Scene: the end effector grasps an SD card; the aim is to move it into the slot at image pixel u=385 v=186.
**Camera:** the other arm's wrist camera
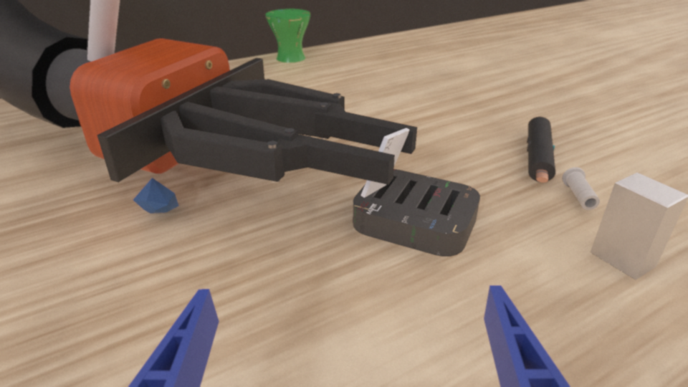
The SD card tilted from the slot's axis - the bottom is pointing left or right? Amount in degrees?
Left, 18 degrees
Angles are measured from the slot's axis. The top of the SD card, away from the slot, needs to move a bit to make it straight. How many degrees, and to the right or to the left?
18° to the left
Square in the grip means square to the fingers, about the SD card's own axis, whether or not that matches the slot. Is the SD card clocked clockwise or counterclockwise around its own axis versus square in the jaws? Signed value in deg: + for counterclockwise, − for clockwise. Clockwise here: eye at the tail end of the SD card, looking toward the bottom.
-9
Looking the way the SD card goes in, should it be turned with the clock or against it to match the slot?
Against it
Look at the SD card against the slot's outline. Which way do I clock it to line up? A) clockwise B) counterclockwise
B
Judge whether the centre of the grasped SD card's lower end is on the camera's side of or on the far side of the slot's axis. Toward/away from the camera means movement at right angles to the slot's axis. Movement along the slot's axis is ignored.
Camera's side
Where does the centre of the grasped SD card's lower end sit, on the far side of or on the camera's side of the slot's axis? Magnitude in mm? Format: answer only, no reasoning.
Camera's side, 27 mm
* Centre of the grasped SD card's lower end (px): [374, 190]
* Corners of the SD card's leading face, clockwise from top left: [360, 195], [382, 183], [386, 185], [364, 197]
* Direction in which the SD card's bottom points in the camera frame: [-0.31, 0.82, 0.48]
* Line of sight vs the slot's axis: 58 degrees
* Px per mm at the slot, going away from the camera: 0.9
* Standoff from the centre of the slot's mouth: 14 mm
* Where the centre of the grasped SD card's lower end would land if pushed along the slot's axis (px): [373, 212]
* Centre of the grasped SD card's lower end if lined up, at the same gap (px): [386, 164]
